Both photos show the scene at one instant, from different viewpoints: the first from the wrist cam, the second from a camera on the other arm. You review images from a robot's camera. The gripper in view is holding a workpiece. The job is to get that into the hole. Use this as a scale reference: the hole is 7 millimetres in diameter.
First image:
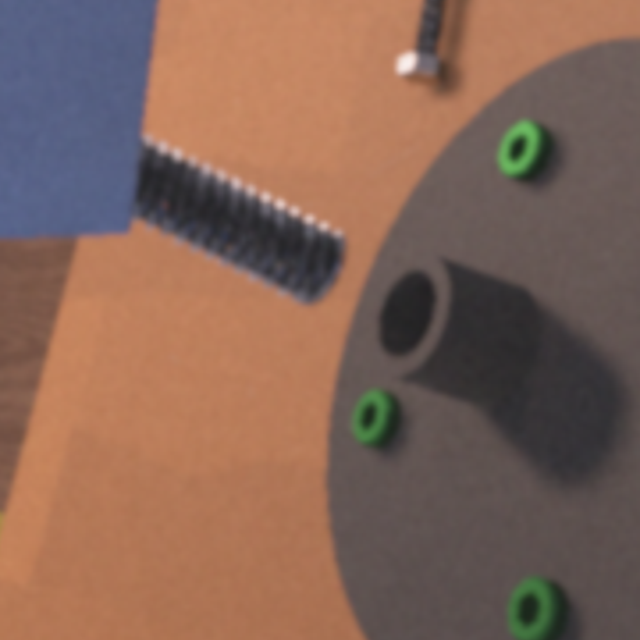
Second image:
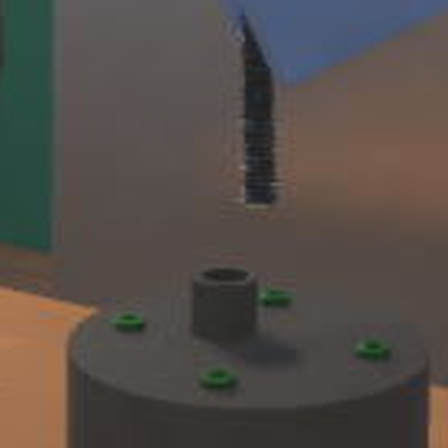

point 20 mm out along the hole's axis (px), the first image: (180, 233)
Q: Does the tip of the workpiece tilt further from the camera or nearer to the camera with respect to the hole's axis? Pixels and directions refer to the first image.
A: nearer
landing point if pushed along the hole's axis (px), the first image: (457, 317)
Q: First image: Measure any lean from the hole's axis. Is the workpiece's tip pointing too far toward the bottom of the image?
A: Yes
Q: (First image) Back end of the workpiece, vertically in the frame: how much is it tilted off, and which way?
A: 7°, up
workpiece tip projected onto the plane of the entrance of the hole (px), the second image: (259, 283)
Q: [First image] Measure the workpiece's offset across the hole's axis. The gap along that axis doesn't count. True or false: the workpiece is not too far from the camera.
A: True
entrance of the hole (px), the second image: (224, 275)
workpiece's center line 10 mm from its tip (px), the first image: (203, 210)
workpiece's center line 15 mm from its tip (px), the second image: (258, 101)
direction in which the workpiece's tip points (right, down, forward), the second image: [0.02, 0.99, -0.12]
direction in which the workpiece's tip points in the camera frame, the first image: [0.89, 0.44, 0.13]
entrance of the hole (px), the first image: (406, 313)
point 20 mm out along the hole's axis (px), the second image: (225, 141)
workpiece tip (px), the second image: (260, 205)
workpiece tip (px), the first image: (325, 270)
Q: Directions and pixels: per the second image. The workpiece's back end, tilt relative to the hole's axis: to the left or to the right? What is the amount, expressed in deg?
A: 2° left
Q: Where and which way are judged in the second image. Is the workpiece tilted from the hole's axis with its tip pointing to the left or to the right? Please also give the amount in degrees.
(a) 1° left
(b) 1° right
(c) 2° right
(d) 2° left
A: c
